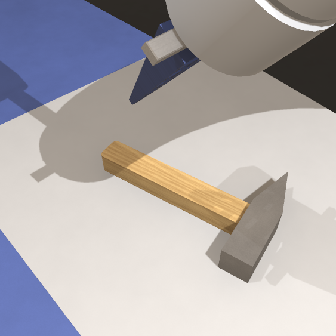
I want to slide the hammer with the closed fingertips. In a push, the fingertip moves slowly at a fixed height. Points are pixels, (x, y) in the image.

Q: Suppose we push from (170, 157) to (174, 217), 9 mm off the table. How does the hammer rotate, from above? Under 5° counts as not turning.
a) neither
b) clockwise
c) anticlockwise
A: c
